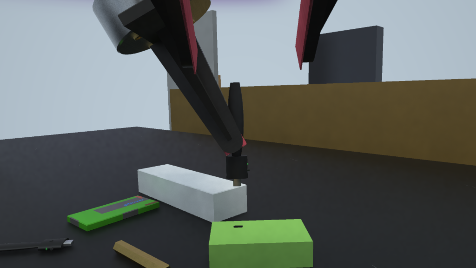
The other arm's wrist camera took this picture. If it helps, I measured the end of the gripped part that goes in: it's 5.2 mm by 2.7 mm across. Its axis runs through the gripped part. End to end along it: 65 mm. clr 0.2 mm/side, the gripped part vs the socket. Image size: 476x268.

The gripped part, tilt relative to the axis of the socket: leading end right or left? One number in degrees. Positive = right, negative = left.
0

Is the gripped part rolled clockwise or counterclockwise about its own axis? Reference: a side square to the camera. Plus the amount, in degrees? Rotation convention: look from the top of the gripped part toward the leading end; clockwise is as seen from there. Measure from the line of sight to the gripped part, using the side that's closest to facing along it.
Unclear from this view: probably between 33° clockwise and 24° counterclockwise. I'd look again from closer, or from another side.

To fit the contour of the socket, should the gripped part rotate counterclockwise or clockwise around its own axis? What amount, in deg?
Unclear from this view: somewhere between 22° clockwise and 36° counterclockwise. A closer look or another angle would help.

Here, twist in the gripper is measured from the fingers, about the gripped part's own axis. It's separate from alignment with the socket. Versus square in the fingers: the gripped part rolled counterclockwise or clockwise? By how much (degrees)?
Can't tell exactly from this view: probably between 18° clockwise and 40° counterclockwise. I'd look again from closer, or from another side.

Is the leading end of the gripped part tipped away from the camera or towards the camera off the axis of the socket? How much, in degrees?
0°

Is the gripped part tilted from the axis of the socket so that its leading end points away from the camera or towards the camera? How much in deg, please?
0°
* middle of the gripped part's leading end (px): [237, 185]
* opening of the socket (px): [238, 226]
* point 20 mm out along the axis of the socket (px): [237, 196]
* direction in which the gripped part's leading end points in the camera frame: [0.02, 0.99, 0.13]
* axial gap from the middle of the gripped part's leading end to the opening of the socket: 27 mm
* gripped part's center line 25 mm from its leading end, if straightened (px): [236, 147]
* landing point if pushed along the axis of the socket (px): [238, 226]
